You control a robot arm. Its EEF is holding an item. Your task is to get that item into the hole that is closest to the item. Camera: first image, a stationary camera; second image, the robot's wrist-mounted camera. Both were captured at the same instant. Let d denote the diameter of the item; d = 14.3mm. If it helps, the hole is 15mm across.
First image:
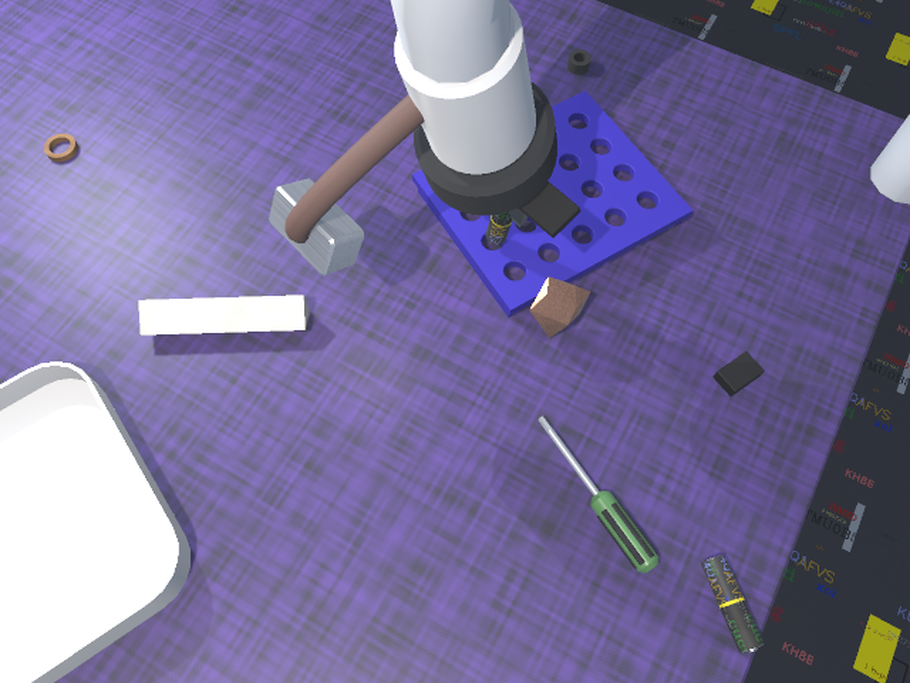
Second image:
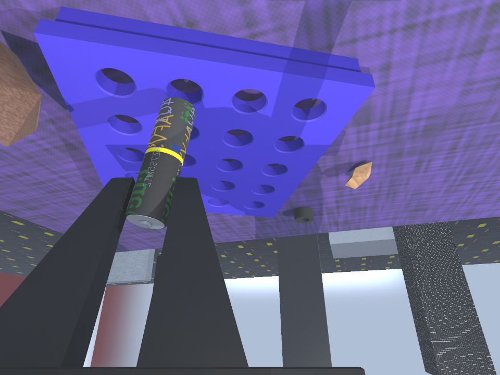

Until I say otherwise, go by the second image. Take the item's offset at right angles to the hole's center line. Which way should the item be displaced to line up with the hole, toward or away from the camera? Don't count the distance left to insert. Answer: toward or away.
toward

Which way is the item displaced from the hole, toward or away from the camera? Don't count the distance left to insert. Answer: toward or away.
away

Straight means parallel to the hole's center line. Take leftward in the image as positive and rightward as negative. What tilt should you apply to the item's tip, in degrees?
7°

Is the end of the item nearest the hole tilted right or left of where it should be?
right

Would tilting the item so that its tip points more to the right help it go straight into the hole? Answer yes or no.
no

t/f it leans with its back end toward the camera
false

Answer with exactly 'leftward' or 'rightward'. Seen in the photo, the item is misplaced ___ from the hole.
leftward
